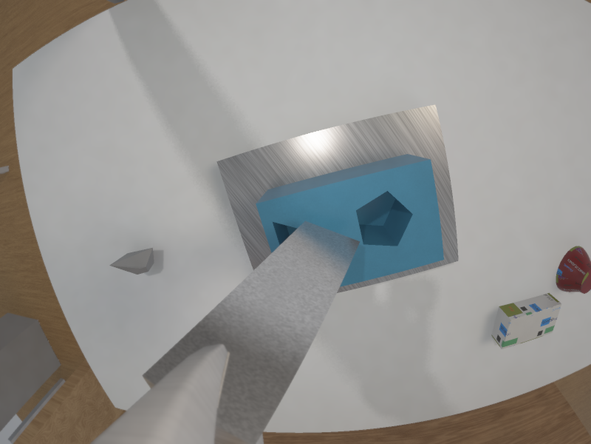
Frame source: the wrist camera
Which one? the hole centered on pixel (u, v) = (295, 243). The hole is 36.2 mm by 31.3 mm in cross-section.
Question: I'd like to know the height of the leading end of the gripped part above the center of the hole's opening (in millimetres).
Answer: 14.8 mm

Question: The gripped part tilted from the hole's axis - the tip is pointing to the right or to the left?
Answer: right

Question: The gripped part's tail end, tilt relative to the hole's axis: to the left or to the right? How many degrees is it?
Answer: left, 17°

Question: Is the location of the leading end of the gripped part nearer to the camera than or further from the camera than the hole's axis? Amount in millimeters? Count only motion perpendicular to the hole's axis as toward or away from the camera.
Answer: nearer, 5.3 mm

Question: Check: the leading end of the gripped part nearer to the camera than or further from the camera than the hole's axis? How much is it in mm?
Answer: nearer, 5.3 mm

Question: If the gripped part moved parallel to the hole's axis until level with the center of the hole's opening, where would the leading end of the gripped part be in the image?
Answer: (326, 237)

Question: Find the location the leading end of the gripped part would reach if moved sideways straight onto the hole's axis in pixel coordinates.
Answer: (293, 252)

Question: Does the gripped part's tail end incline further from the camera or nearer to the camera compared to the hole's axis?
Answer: further

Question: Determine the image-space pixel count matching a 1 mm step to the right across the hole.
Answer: 1.5

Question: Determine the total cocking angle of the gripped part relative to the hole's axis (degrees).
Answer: 18°
